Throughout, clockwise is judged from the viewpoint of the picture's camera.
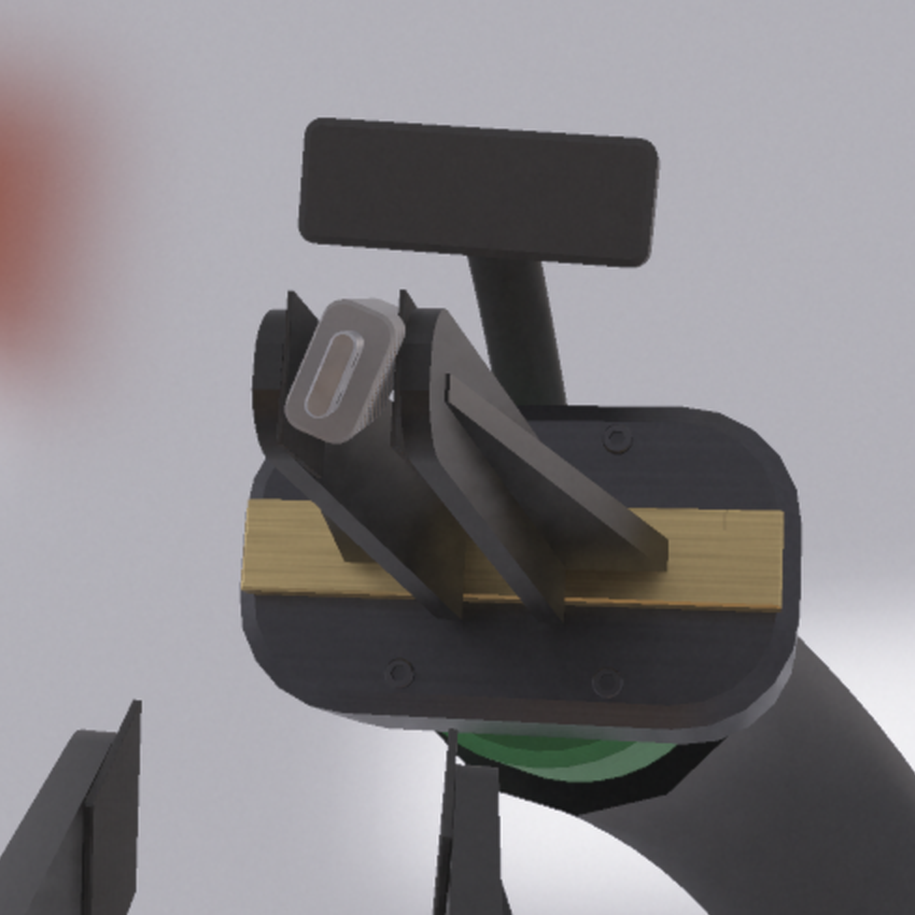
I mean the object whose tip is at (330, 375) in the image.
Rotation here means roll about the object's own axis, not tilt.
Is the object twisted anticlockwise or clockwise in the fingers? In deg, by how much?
Clockwise, 23 degrees
